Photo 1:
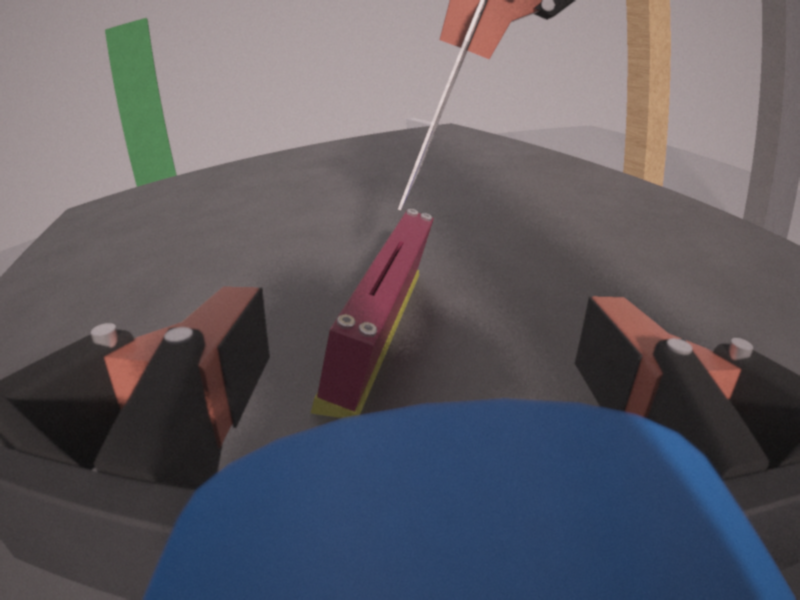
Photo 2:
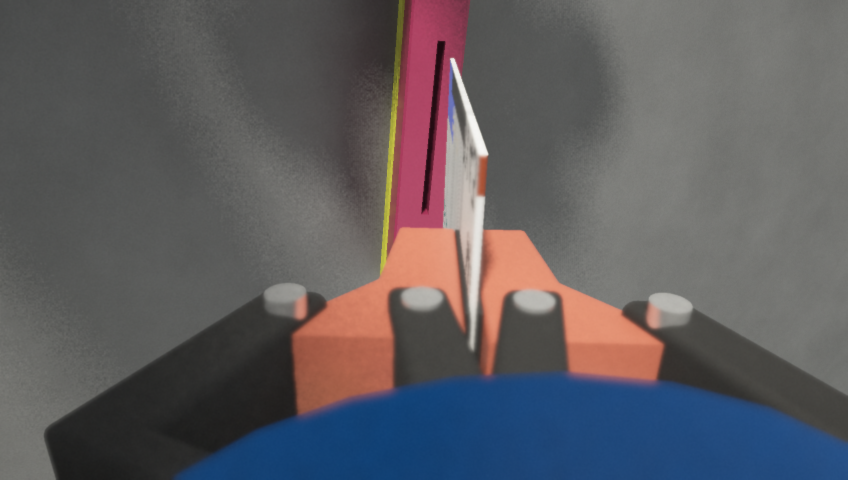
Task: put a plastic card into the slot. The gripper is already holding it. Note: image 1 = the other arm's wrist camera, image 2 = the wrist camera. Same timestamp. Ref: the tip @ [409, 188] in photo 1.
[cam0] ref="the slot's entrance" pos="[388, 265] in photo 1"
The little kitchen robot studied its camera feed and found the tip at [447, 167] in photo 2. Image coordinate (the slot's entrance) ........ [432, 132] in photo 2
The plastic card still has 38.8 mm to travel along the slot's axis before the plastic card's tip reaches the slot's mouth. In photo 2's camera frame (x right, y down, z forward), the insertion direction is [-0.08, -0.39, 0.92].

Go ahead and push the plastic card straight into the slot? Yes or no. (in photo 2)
No. Swing the plastic card's tail end 5 deg right, pivoting on its tip. Turn it 4 deg clockwise, as seen from its tail end. Then push it straight in.
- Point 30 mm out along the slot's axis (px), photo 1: [404, 207]
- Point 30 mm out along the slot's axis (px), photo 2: [443, 157]
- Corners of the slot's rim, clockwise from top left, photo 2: [437, 40], [445, 41], [428, 214], [421, 214]
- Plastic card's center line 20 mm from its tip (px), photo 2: [450, 192]
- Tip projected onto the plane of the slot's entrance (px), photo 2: [432, 133]
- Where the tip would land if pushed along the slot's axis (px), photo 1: [388, 264]
